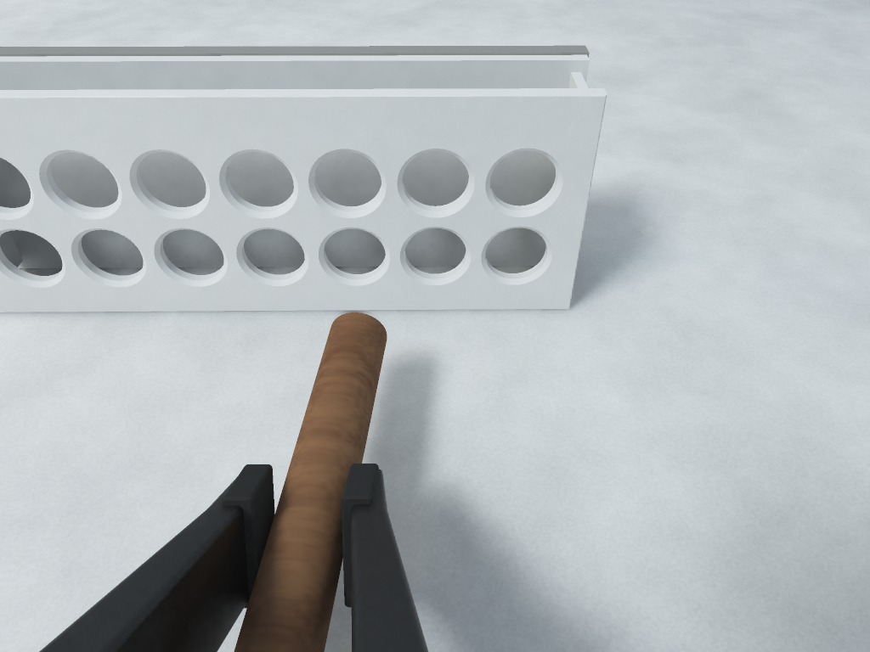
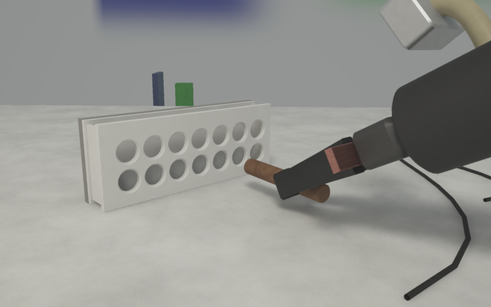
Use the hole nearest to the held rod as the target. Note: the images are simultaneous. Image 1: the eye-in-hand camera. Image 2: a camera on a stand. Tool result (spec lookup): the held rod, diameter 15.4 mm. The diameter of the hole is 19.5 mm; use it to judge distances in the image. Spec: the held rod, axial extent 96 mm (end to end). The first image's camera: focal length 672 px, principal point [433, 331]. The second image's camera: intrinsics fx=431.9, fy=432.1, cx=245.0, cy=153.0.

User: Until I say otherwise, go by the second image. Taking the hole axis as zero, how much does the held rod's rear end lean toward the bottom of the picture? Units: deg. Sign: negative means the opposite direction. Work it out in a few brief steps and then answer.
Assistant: Tip at [249, 165]
50 mm back along its center line: [285, 179]
If it were straight, that would be at [288, 177]
The difference has a component of 2.6 px toward the bottom of the picture
At about 1.15 px/mm, that's 2.6 / 1.15 = 2.3 mm
Its rear end leans asin(2.3 / 50) = 3° that way, so its tip points toward the top of the picture
Final answer: 3
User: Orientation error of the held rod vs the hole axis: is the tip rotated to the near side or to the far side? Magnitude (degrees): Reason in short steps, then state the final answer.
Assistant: If it were straight, the held rod would be seen about 46° from end-on
It's seen about 41° from end-on
Its rear end leans 46 - 41 = 5° to the near side, so its tip points to the far side
Final answer: 5° to the far side
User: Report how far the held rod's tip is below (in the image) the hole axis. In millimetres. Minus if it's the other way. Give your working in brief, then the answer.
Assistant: Tip at [249, 165], hole at [221, 160]
Gap along the axis ≈ 36.6 mm
Pushed straight in, it lands at [224, 158]
Its miss has a component of 3.0 px toward the top of the picture
Scale that way ≈ 0.99 px/mm
Offset = 3.0 / 0.99 = 3.0 mm
Final answer: -3.0
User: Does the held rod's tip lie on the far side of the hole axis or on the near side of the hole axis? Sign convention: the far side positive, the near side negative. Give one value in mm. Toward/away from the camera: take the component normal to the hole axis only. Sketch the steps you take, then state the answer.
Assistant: The second image: tip at [249, 165], hole at [221, 160]
The first image: tip at [359, 331], hole at [354, 257]
Let g be the gap along the axis, d the offset away from the second image's camera, and s the offset downward in the second image
s ≈ -3.1 mm
In the second image it looks 27.1 mm out along the axis: 0.67 g + 0.74 d = 27.1
In the first image it looks 4.0 mm across the axis (right is positive): 0.98 d - 0.21 s = 4.0
Solving: g = 36.7 mm, d = 3.4 mm
Final answer: 3.4
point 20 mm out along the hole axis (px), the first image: [348, 297]
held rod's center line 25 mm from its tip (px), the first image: [342, 399]
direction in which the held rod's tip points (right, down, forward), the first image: [0.08, -0.67, 0.74]
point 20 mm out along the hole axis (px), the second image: [234, 164]
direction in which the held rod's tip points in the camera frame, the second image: [-0.61, -0.21, 0.77]
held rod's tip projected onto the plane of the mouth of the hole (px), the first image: [367, 253]
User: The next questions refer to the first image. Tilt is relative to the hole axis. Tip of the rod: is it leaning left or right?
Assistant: Right.
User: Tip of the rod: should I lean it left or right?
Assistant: Left.
